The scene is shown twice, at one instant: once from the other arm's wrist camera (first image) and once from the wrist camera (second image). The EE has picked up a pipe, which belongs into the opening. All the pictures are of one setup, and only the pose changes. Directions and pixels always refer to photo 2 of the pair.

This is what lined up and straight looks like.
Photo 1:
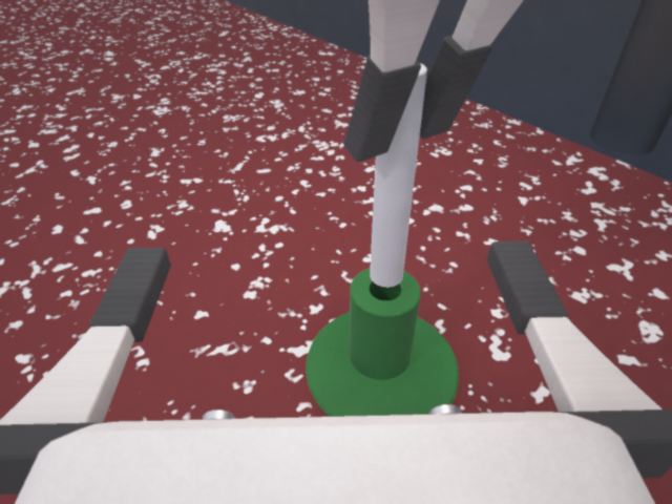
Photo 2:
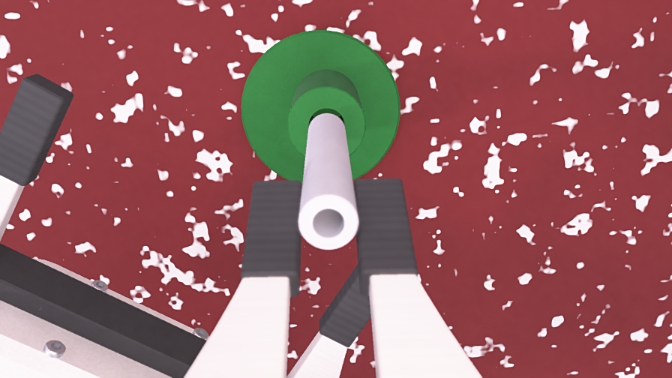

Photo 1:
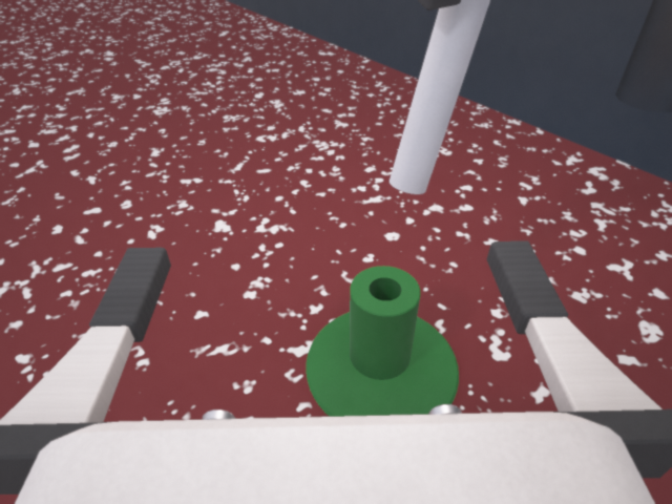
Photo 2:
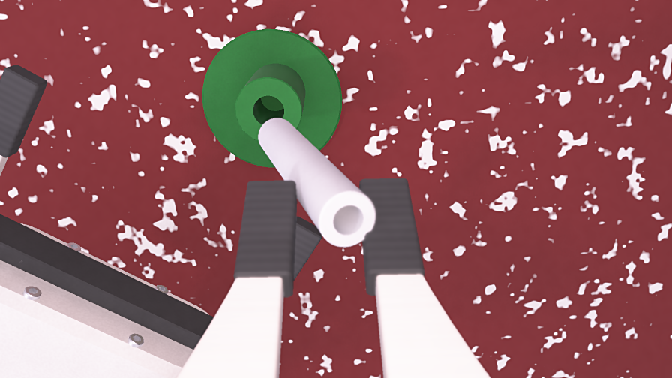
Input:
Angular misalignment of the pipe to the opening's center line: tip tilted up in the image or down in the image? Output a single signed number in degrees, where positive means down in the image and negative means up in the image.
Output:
1.1
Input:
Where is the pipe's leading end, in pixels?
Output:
[277, 136]
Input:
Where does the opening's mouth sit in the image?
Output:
[268, 111]
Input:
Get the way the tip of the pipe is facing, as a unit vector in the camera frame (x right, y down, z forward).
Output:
[-0.29, -0.31, 0.91]

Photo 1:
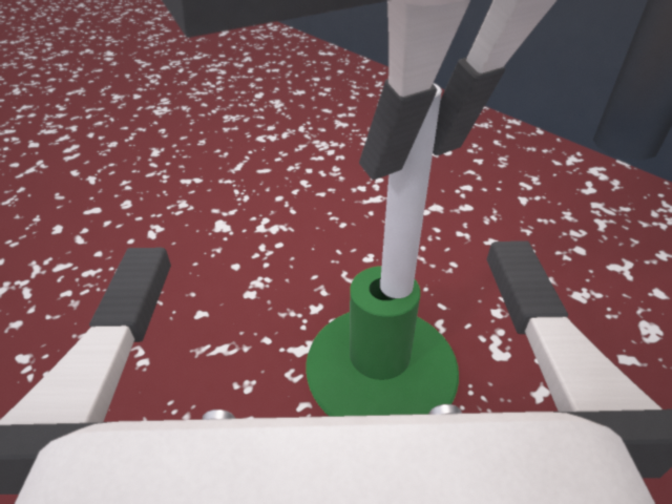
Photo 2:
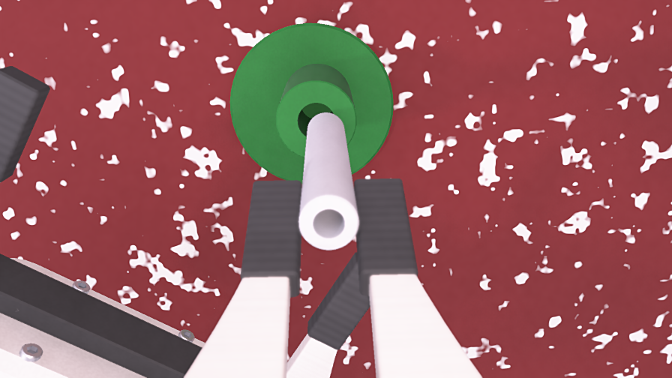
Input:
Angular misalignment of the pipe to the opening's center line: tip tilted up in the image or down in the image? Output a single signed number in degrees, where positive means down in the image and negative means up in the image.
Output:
-0.1
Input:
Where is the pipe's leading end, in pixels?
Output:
[326, 130]
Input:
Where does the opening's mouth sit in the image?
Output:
[316, 121]
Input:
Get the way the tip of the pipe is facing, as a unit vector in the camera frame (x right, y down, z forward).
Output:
[-0.02, -0.35, 0.94]

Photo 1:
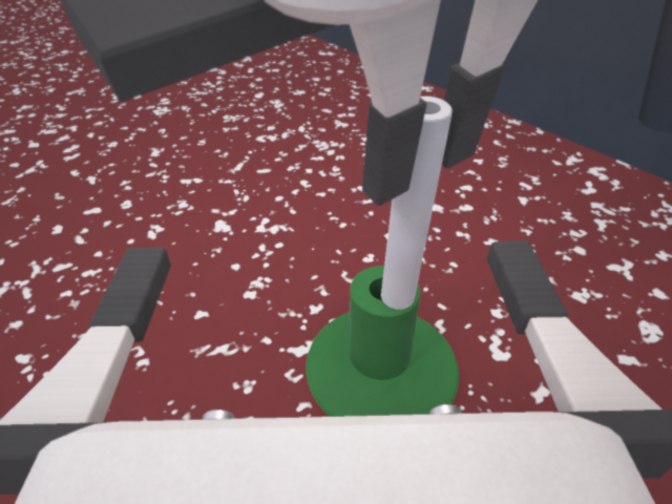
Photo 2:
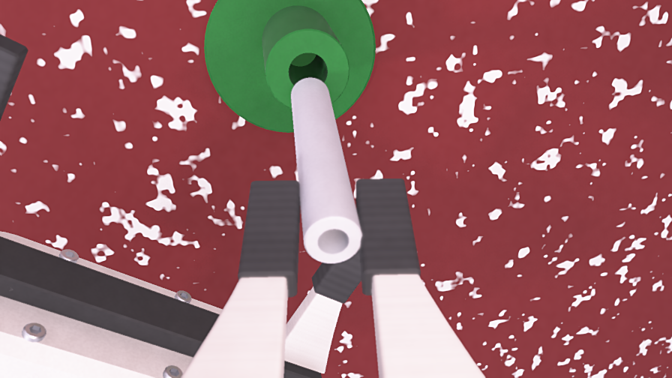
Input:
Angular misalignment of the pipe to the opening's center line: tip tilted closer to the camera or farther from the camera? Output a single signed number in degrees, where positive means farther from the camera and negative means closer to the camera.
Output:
-3.9
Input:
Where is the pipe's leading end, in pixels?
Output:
[310, 95]
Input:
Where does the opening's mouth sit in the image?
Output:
[308, 72]
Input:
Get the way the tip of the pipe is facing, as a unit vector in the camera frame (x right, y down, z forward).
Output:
[-0.10, -0.54, 0.84]

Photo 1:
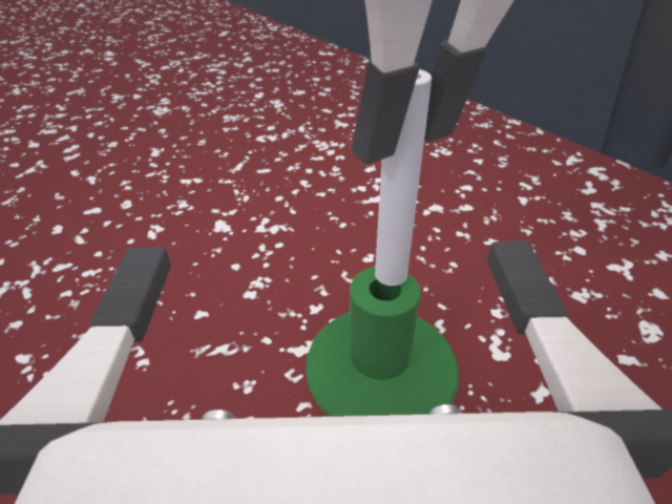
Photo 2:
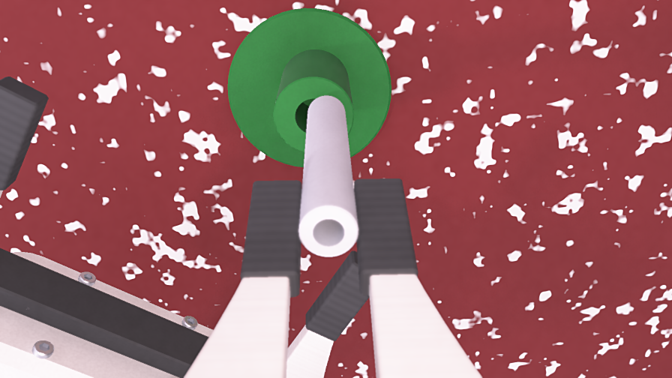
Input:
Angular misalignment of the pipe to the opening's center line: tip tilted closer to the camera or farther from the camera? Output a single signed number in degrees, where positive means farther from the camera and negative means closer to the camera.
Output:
0.0
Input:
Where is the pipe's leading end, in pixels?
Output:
[326, 113]
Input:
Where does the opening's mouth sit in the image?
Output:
[313, 116]
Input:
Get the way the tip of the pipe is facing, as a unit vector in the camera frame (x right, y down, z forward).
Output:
[-0.02, -0.44, 0.90]
